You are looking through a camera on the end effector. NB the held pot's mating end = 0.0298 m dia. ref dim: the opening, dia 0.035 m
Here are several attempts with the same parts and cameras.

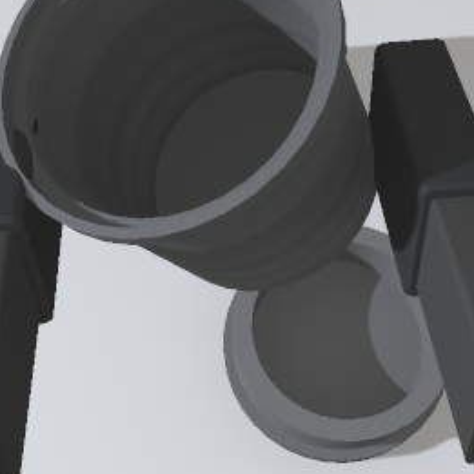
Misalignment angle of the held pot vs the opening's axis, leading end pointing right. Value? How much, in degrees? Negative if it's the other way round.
19
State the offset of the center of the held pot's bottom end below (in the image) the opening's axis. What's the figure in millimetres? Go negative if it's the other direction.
-3
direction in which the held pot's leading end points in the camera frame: [0.37, 0.34, 0.86]

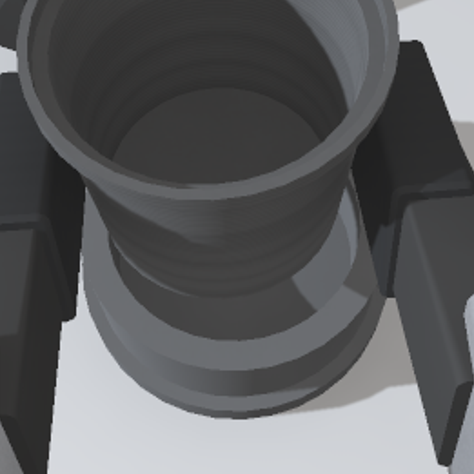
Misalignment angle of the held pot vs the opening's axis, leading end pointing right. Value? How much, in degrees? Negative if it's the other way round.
0
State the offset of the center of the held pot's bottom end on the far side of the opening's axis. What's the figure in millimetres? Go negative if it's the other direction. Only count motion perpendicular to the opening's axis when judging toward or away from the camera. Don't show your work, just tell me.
-2
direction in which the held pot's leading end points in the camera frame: [0.06, 0.47, 0.88]

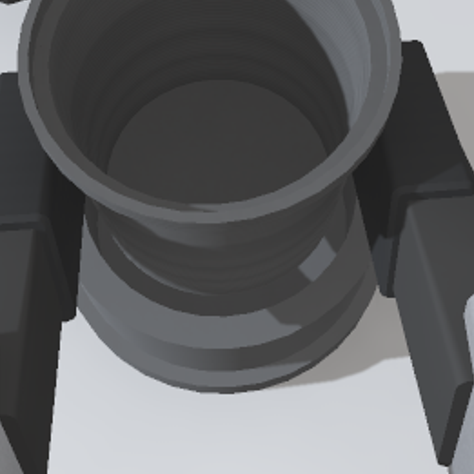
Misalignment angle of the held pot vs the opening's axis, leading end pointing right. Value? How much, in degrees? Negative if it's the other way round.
0
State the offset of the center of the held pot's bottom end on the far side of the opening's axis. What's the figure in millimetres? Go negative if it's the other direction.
0
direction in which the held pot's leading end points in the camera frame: [0.05, 0.40, 0.91]

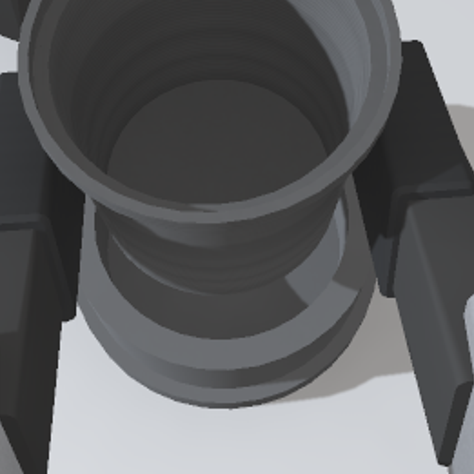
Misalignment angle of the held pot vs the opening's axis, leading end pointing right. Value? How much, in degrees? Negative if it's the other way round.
0
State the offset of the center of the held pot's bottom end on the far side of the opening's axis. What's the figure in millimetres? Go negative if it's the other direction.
0
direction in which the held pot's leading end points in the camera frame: [0.05, 0.40, 0.91]

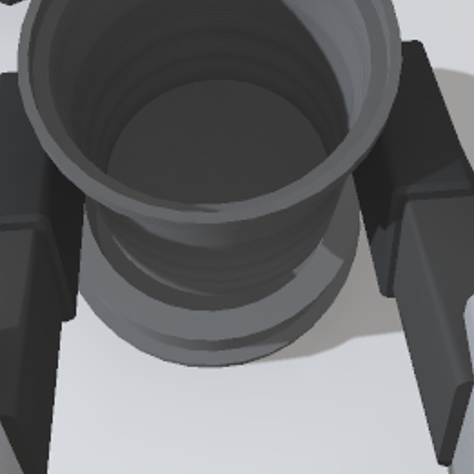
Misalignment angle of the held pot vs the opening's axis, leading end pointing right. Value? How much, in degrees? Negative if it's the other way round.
2
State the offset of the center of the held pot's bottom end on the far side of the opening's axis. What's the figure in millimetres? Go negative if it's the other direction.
-3
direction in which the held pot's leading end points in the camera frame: [0.05, 0.40, 0.91]

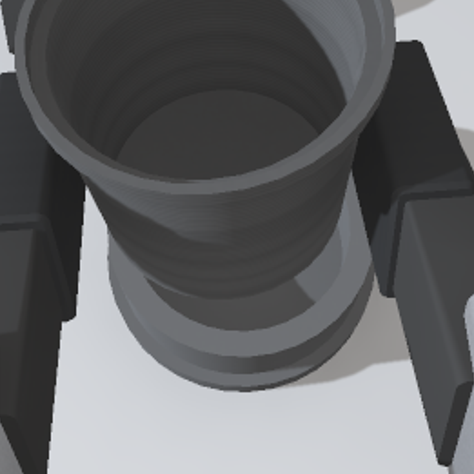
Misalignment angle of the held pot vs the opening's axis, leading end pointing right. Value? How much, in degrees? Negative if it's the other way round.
2
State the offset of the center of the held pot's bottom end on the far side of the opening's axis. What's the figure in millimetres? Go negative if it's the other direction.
-7
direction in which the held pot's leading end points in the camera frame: [0.08, 0.48, 0.87]

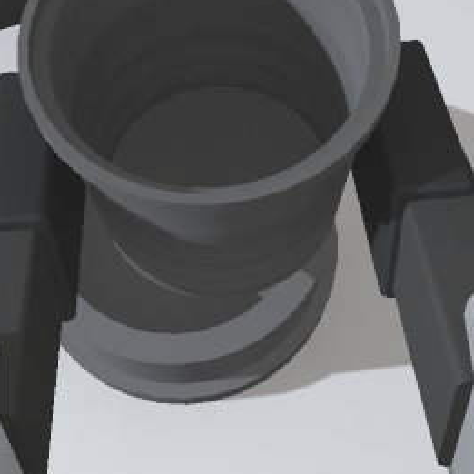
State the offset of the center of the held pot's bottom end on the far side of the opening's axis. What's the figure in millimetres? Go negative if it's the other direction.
-2
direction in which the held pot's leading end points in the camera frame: [0.05, 0.46, 0.89]

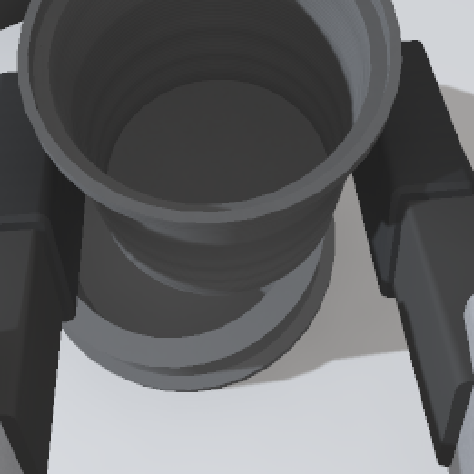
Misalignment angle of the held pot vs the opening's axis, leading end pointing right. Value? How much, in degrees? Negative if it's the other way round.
-5
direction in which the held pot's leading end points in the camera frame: [0.05, 0.40, 0.91]
